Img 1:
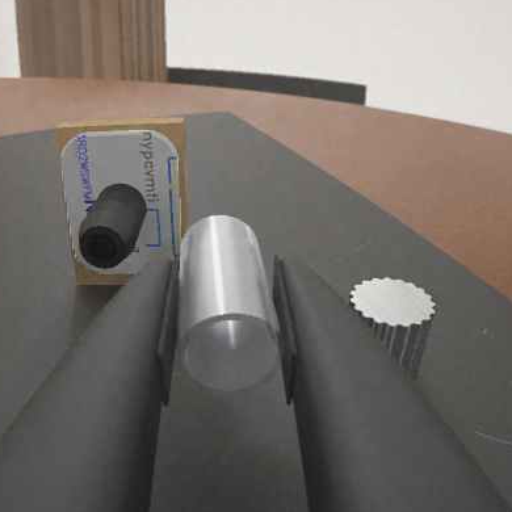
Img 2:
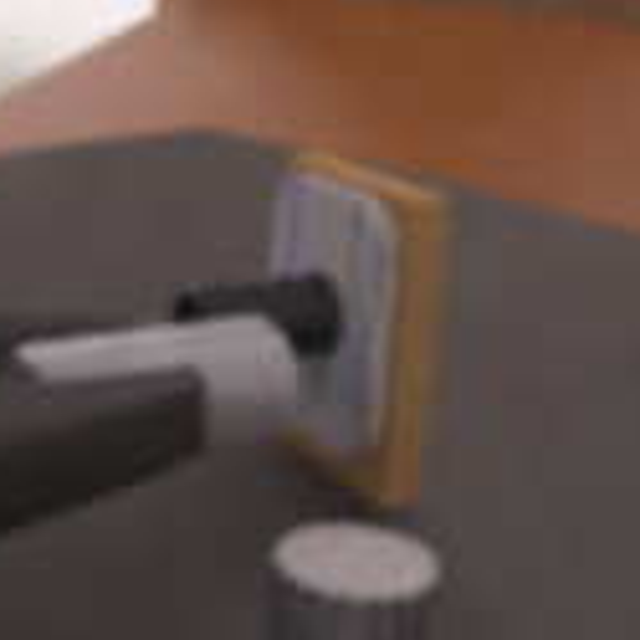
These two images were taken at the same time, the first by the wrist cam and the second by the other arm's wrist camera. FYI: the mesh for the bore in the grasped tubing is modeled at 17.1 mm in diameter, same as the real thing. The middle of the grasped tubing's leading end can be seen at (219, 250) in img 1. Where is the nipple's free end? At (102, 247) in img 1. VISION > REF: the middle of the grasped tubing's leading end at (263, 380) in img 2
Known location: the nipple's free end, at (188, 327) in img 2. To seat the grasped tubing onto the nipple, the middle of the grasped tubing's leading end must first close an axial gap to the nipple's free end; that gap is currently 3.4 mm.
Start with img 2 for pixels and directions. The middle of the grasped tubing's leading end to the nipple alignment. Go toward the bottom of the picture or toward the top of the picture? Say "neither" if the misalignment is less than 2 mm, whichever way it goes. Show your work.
Leading end at (263, 380), nipple at (188, 327)
Gap along the axis ≈ 3.4 mm
Pushed straight on, it lands at (281, 378)
Its miss has a component of 61.1 px toward the bottom of the picture
Scale that way ≈ 5.92 px/mm
Offset = 61.1 / 5.92 = 10.3 mm
=> up
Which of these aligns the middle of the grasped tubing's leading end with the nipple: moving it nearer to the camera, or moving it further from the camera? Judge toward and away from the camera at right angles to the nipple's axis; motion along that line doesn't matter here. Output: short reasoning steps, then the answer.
Img 2: leading end at (263, 380), nipple at (188, 327)
Img 1: leading end at (219, 250), nipple at (102, 247)
Let g be the gap along the axis, d the offset away from img 2's camera, and s the offset downward in img 2
s ≈ 10.3 mm
In img 2 it looks -10.8 mm out along the axis: 0.89 g + 0.46 d - 0.01 s = -10.8
In img 1 it looks 27.2 mm across the axis (right is positive): -0.64 d + 0.77 s = 27.2
Solving: g = 3.5 mm, d = -30.1 mm
=> further
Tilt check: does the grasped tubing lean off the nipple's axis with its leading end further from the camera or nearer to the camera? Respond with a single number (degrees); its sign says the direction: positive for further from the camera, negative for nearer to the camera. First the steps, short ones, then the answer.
If it were straight, the grasped tubing would be seen about 60° from end-on
It's seen about 57° from end-on
Its rear end leans 60 - 57 = 3° nearer to the camera, so its leading end points further from the camera
=> 3
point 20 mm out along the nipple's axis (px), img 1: (83, 287)
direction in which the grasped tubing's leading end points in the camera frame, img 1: [-0.07, -0.45, 0.89]
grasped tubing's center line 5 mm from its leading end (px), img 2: (236, 384)
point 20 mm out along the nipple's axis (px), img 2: (85, 338)
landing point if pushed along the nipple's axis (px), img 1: (219, 244)
